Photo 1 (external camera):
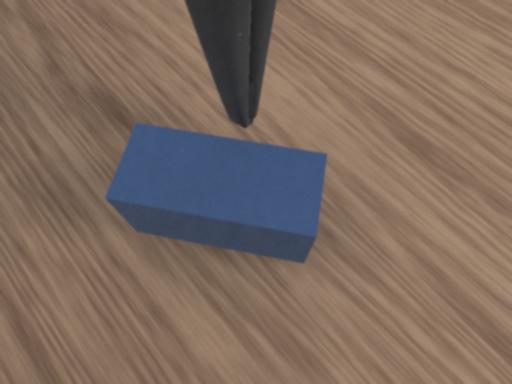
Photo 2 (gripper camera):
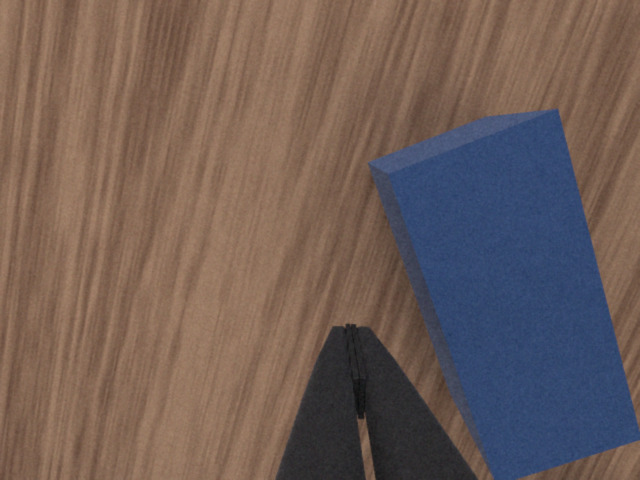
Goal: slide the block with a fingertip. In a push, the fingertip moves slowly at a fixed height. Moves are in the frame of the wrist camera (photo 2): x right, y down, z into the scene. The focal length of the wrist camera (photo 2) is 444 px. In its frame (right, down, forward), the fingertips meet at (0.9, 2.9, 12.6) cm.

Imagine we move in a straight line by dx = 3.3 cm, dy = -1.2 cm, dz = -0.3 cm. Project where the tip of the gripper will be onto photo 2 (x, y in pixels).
(470, 300)

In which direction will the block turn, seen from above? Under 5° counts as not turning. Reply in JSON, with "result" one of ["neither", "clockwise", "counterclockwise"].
{"result": "neither"}
